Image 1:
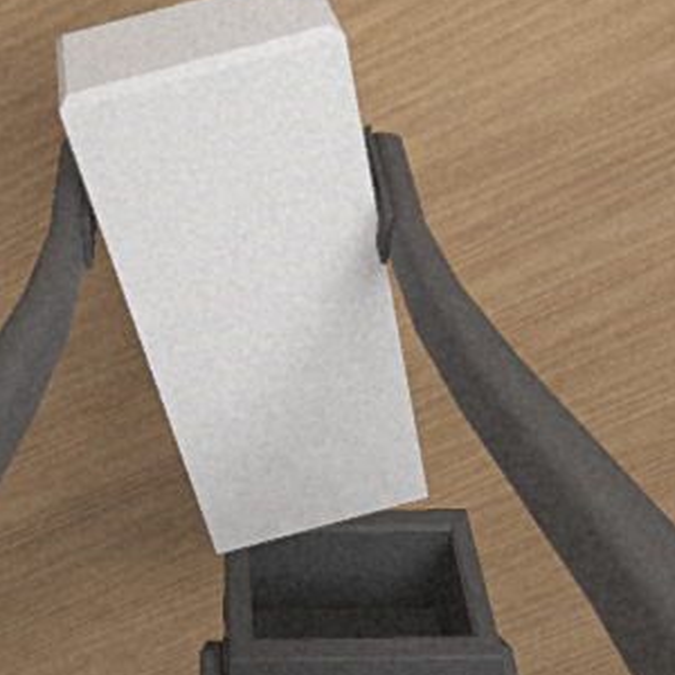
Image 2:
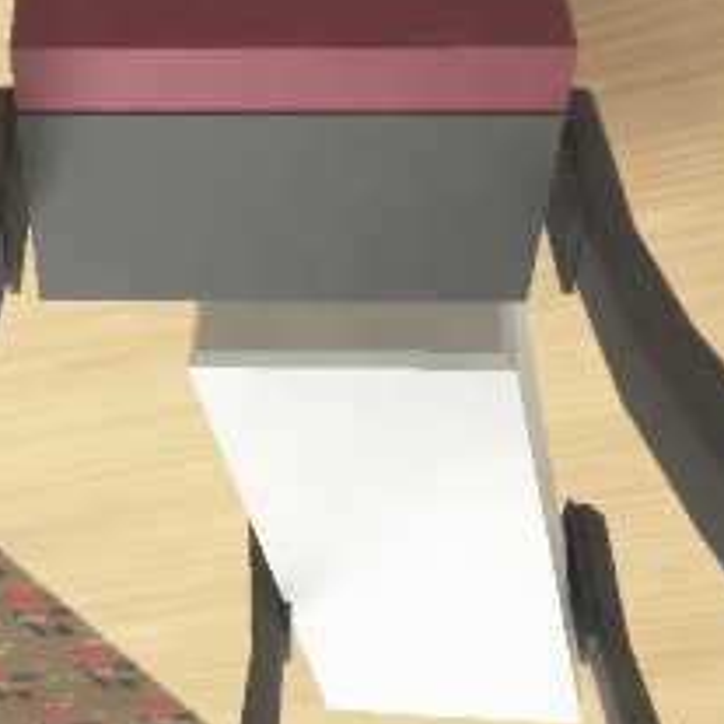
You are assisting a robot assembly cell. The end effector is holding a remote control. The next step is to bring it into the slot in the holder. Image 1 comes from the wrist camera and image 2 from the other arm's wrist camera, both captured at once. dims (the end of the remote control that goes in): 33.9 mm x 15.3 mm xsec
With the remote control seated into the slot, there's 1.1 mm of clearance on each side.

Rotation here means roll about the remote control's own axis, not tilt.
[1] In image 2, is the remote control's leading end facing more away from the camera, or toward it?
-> Toward
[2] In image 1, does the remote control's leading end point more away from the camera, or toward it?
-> Away
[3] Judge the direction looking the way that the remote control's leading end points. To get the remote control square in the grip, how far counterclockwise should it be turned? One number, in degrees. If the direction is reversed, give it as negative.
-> -7
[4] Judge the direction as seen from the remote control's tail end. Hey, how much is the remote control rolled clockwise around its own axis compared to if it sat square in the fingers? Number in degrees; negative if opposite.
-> -7
